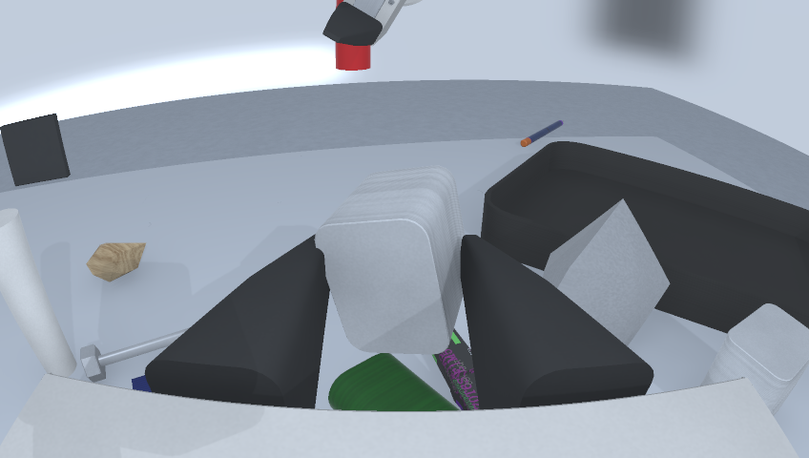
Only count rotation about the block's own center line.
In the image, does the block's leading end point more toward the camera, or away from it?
Away
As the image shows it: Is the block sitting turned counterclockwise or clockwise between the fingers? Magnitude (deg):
Counterclockwise, 14°
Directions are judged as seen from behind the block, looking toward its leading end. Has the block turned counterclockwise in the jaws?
Yes
